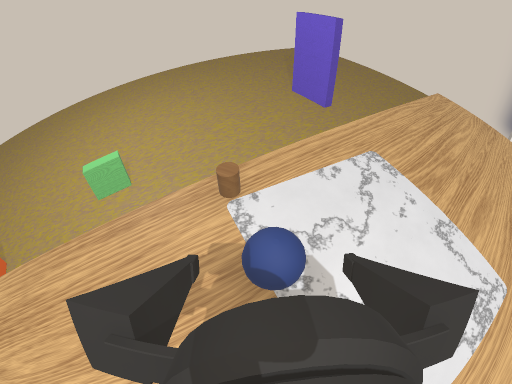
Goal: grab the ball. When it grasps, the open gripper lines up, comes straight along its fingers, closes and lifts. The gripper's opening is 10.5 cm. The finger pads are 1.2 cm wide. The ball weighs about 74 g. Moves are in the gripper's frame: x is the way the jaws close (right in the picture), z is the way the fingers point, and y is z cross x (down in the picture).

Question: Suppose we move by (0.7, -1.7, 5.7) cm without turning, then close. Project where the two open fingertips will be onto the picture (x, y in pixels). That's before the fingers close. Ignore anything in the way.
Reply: (219, 224) and (331, 223)

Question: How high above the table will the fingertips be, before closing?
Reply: 5.9 cm

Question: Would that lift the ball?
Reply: No.

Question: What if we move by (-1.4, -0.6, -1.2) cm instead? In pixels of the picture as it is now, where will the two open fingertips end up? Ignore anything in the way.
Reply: (174, 261) and (330, 262)

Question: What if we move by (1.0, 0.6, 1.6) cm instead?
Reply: (217, 264) and (347, 261)
